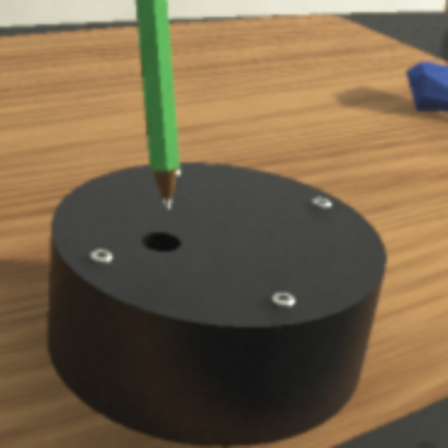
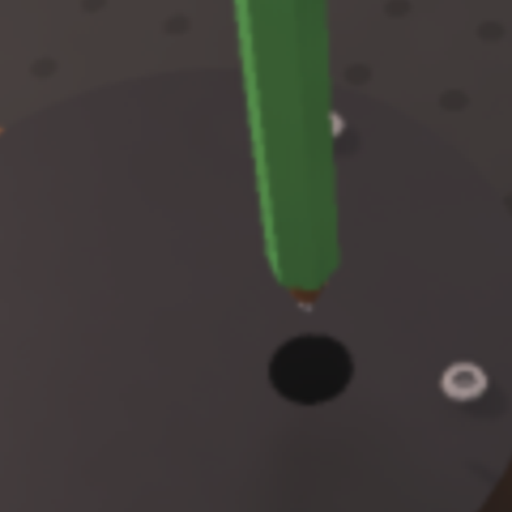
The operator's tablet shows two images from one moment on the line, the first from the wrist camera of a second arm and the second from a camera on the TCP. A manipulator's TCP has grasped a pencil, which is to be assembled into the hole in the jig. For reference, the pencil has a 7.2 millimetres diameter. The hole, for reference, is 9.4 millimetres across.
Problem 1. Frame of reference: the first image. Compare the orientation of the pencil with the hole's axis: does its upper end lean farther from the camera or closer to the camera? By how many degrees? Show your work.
If it were straight, the pencil would be seen about 63° from end-on
It's seen about 67° from end-on
Its upper end leans 67 - 63 = 4° farther from the camera, so its leading end points closer to the camera
Final answer: Farther, 4 degrees
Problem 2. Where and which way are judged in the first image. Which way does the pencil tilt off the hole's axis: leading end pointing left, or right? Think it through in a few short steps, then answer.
Leading end at (167, 209)
30 mm back along its center line: (157, 82)
If it were straight, that would be at (180, 85)
The difference has a component of 22.9 px left
At about 4.63 px/mm, that's 22.9 / 4.63 = 4.9 mm
Its upper end leans asin(4.9 / 30) = 9° that way, so its leading end points right
Final answer: Right
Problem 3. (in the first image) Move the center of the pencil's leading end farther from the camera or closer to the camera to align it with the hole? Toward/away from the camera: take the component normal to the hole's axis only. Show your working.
The first image: leading end at (167, 209), hole at (161, 241)
The second image: leading end at (308, 308), hole at (310, 368)
Let g be the gap along the axis, d the offset away from the first image's camera, and s the offset to the right in the first image
s ≈ 0.8 mm
In the first image it looks 7.6 mm out along the axis: 0.87 g + 0.48 d = 7.6
In the second image it looks 0.8 mm across the axis (right is positive): -0.87 d - 0.49 s = 0.8
Solving: g = 9.5 mm, d = -1.4 mm
Final answer: Farther
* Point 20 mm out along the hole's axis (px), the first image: (168, 164)
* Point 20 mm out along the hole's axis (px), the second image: (292, 257)
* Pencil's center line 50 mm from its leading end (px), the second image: (282, 27)
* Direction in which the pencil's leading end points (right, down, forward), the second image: [-0.05, 0.53, 0.85]
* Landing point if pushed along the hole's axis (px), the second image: (315, 357)
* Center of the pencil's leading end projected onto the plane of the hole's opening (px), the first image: (164, 244)
